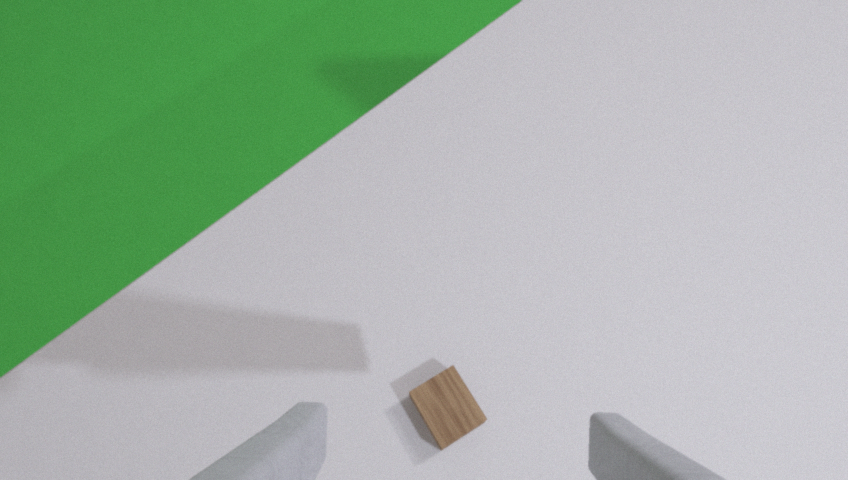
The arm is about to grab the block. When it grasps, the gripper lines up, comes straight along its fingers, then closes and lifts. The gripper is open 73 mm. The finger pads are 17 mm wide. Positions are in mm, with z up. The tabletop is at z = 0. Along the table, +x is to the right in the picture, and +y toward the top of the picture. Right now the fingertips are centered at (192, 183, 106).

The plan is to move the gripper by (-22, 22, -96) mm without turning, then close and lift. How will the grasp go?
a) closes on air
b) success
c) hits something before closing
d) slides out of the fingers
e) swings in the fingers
c

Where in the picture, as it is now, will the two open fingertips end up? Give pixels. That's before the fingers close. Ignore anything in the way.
(312, 407) and (475, 413)

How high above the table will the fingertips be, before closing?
10 mm

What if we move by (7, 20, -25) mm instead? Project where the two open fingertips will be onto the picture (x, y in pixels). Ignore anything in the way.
(363, 378) and (581, 386)

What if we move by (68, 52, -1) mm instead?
(552, 265) and (780, 272)
